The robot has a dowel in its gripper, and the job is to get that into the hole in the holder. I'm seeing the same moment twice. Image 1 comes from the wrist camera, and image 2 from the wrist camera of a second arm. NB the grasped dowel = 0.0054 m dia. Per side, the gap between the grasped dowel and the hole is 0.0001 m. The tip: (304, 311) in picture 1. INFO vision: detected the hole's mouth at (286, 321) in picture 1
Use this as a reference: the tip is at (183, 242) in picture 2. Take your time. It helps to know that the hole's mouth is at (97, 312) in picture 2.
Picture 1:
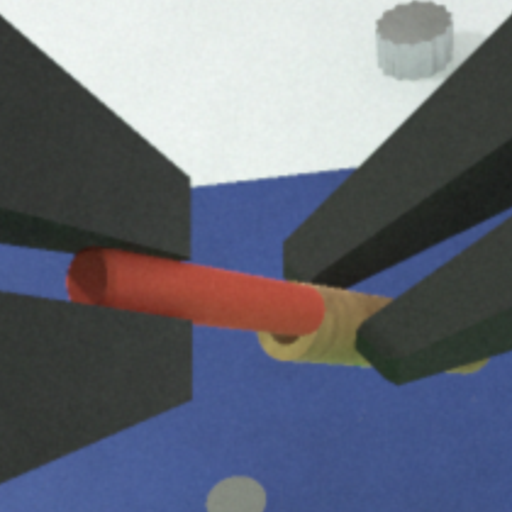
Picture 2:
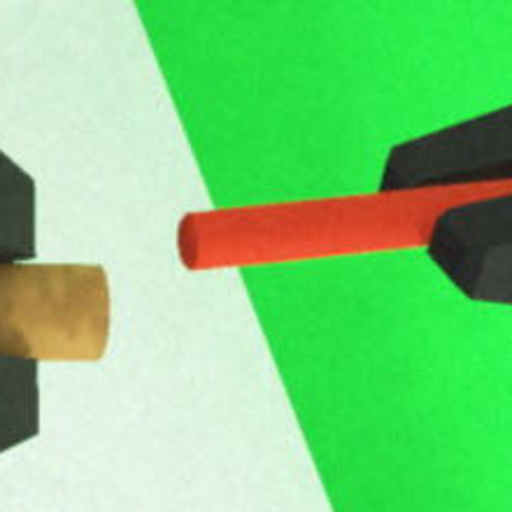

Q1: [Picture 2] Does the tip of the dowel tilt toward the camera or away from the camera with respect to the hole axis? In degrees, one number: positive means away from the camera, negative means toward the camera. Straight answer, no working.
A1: 3

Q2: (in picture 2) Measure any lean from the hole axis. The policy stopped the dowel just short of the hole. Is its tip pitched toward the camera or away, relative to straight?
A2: Its tip is pitched away from the camera.

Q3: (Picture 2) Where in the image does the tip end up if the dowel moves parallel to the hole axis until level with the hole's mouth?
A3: (111, 241)

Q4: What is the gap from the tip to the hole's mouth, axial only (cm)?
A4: 0.69 cm

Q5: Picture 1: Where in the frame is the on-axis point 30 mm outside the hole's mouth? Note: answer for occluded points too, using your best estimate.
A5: (94, 298)

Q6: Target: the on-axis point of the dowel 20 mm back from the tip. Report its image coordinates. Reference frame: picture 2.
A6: (388, 221)

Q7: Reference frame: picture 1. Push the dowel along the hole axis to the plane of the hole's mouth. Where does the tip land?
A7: (342, 316)

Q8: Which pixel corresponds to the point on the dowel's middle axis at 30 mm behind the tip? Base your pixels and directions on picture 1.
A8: (126, 284)

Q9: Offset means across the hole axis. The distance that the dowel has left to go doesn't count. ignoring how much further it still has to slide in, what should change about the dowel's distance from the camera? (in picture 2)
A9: make it farther

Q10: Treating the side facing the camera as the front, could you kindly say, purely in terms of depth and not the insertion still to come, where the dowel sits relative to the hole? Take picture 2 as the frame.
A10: In front of it

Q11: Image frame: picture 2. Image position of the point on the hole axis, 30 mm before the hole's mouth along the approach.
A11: (382, 313)

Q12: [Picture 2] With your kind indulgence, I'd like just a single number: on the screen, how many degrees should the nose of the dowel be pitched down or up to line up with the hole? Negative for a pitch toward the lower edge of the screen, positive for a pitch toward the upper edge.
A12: +7°

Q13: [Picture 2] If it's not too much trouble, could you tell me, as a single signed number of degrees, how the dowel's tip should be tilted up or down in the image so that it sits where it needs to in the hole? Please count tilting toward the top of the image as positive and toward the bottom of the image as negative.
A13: +7°

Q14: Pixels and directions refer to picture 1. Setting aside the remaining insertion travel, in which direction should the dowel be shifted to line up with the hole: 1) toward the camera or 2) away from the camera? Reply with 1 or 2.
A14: 2

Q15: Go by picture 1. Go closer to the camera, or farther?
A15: Farther.
